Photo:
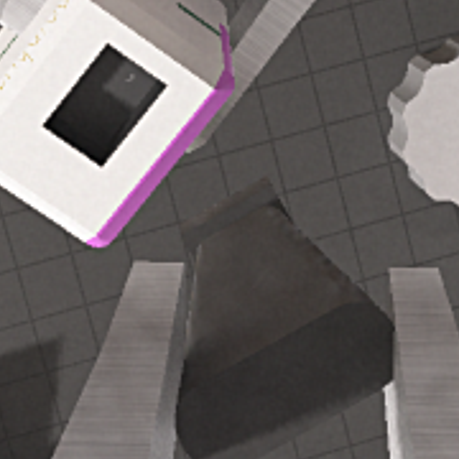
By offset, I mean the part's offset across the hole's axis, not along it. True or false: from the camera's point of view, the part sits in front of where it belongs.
False
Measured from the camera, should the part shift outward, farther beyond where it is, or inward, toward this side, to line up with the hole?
Inward
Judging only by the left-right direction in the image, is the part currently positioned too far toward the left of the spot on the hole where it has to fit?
No
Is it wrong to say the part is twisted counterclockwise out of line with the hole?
Yes
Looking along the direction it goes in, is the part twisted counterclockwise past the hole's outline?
No.
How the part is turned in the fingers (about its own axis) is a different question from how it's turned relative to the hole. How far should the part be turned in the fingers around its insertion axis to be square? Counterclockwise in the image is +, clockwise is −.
-30.0°
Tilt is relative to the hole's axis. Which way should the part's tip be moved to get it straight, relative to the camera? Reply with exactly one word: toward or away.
toward
